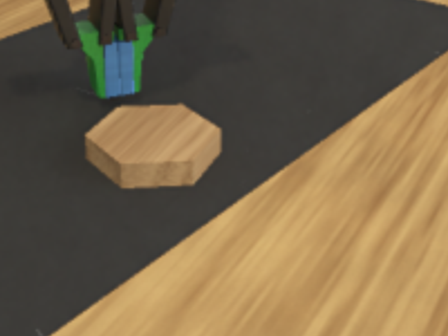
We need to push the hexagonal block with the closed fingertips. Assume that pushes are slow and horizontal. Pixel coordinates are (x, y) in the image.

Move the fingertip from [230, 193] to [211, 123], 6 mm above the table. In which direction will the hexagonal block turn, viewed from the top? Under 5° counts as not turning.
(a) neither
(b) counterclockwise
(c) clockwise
b
